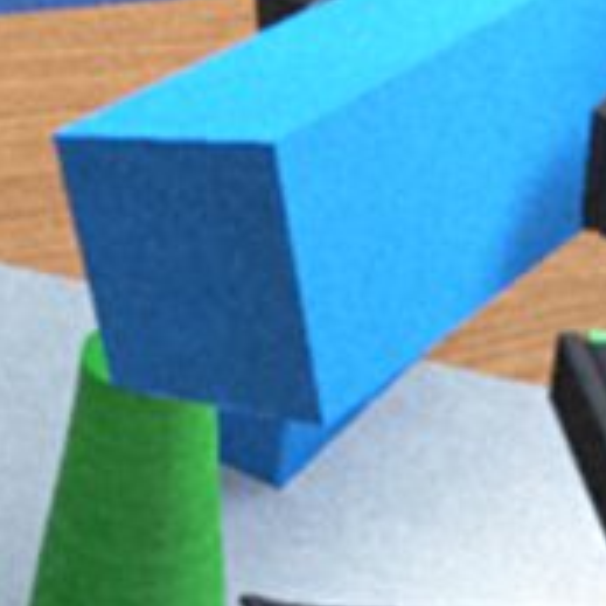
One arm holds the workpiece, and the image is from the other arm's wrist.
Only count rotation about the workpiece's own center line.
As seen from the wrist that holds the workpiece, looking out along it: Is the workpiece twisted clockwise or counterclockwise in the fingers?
clockwise
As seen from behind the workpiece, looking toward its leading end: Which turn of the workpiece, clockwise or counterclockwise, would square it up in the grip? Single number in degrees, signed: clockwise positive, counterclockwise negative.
-19
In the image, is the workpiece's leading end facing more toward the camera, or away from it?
toward
